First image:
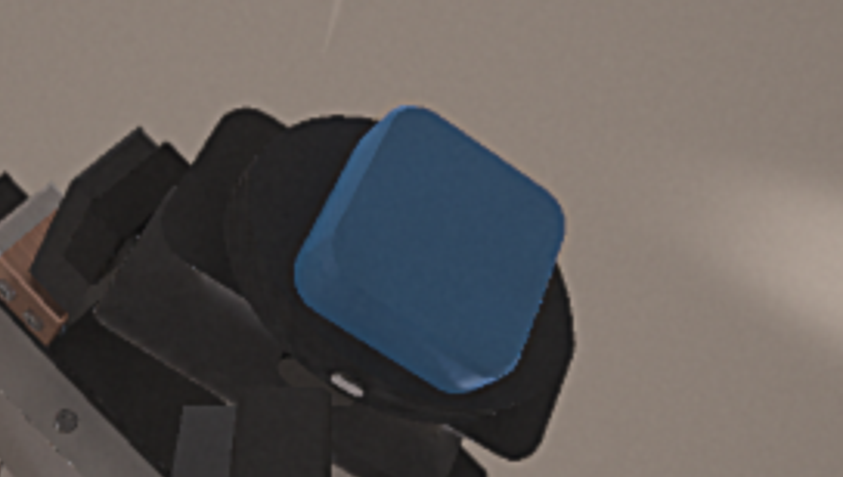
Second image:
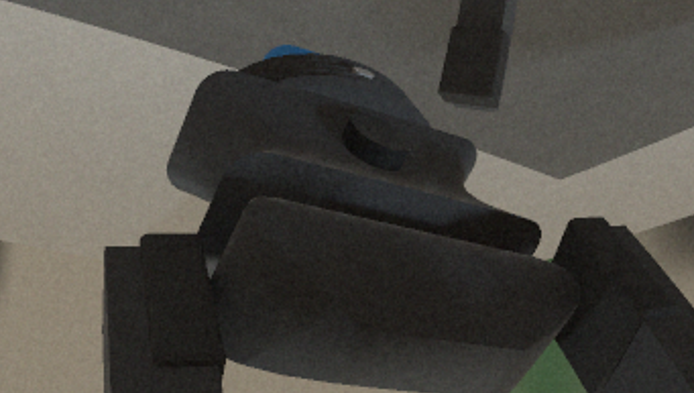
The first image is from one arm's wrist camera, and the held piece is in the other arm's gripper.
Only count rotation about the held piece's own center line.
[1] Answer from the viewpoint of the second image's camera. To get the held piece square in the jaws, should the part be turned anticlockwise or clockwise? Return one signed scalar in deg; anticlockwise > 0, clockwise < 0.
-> 15
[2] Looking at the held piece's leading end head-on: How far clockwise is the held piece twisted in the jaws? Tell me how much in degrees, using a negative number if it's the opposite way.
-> -15
